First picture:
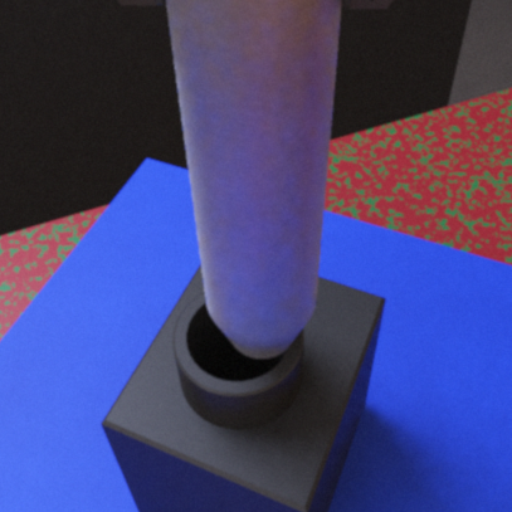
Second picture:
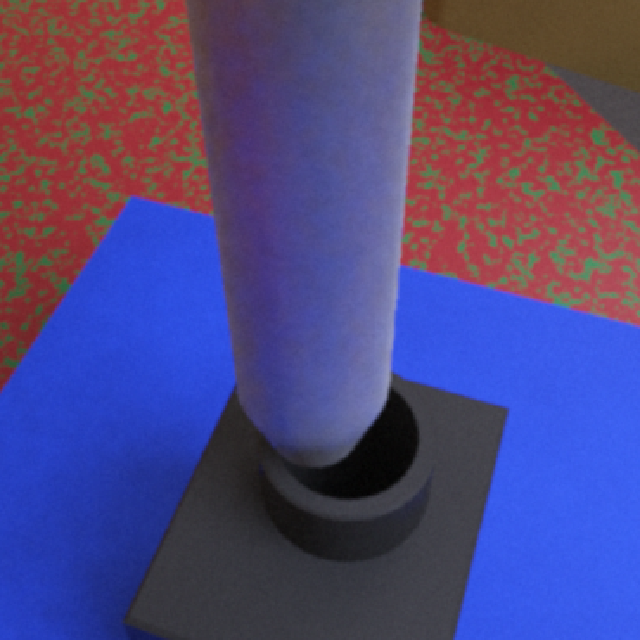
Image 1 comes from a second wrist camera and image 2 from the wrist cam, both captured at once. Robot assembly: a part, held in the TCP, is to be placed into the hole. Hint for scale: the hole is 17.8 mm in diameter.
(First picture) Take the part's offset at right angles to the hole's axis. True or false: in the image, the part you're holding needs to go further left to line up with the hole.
True
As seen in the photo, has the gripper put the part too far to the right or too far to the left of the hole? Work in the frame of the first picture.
It has put it too far to the right.
